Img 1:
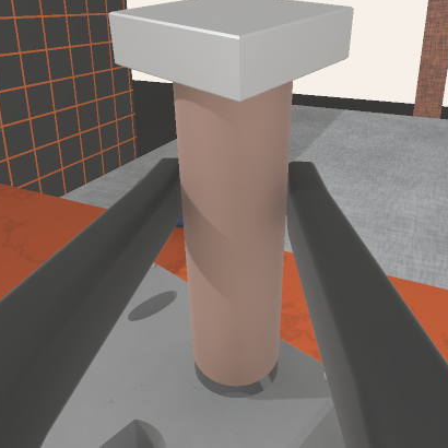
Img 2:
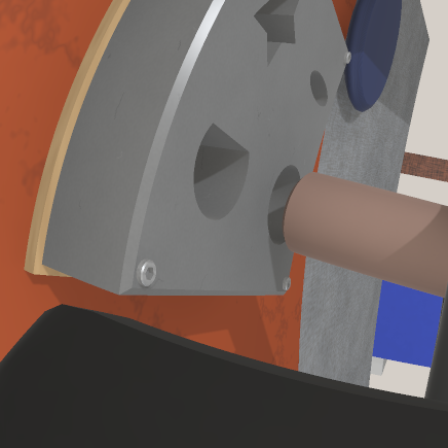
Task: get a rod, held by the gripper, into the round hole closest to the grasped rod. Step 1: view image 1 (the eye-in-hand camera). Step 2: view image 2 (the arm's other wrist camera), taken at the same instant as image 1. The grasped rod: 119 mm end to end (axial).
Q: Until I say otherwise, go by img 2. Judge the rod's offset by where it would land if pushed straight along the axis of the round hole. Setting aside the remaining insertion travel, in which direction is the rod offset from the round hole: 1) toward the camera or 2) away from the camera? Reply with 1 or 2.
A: 1

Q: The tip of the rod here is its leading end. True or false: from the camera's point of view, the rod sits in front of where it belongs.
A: True

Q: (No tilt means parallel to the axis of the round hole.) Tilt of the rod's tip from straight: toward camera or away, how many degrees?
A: Away, 7°

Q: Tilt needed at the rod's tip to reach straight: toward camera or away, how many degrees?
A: Toward, 7°

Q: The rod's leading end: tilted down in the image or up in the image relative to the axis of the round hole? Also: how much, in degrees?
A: Up, 4°

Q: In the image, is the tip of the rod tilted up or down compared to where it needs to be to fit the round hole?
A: up
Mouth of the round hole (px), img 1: (236, 362)
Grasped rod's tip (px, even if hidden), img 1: (235, 350)
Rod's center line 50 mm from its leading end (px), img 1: (234, 239)
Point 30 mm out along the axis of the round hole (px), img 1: (236, 294)
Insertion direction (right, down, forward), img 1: [0.00, 0.95, 0.32]
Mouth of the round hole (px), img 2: (285, 205)
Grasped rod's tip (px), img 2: (301, 211)
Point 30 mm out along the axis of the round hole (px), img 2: (358, 218)
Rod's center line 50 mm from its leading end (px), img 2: (426, 246)
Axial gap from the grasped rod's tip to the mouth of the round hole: 8 mm
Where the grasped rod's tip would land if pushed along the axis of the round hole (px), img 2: (283, 207)
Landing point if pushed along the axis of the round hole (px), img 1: (235, 367)

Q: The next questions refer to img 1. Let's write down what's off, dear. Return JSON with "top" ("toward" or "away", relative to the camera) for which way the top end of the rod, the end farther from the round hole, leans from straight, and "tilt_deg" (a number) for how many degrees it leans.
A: {"top": "toward", "tilt_deg": 8}

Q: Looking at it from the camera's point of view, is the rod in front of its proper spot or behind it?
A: front

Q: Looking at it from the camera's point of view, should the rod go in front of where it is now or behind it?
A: behind
